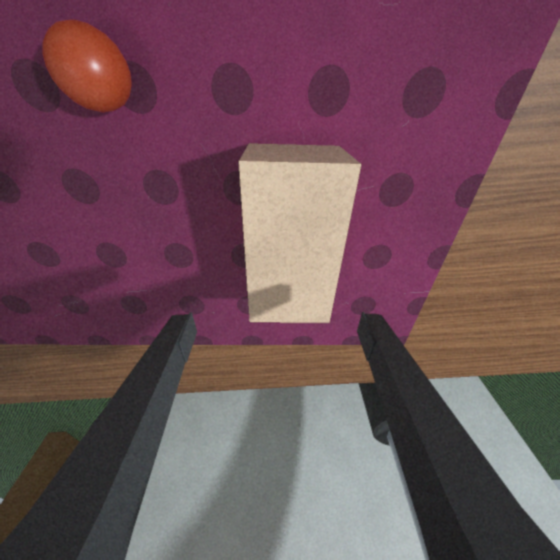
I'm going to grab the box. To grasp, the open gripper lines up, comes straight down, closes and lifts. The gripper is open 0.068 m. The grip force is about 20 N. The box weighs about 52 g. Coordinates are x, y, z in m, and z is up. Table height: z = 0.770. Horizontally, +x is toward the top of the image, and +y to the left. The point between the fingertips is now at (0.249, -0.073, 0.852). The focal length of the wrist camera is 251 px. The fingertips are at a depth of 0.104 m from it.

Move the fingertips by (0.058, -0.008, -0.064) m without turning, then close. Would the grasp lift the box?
Yes.
